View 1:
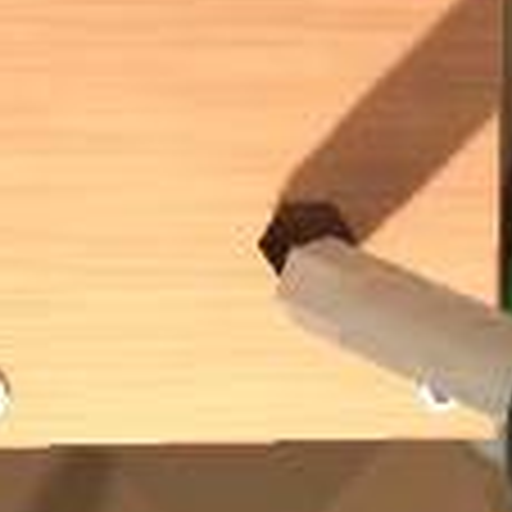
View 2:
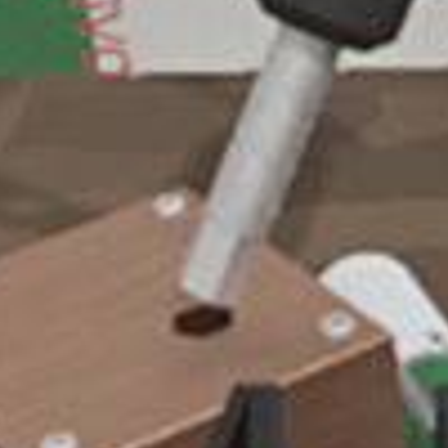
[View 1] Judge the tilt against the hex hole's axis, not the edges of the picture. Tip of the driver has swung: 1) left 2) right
1
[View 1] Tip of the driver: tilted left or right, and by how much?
Left by 33.6°
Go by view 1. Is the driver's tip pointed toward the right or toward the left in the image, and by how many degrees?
Toward the left, 33.6°
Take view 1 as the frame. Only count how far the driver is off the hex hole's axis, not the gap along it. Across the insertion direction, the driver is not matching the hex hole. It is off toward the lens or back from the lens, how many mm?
Back from the lens, 2 mm.
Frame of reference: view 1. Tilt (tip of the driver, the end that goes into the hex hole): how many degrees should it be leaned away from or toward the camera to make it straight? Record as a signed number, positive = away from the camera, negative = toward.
3.8°
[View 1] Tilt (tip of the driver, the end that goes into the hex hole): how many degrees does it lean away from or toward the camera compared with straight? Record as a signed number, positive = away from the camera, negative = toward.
-3.8°
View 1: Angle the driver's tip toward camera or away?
away
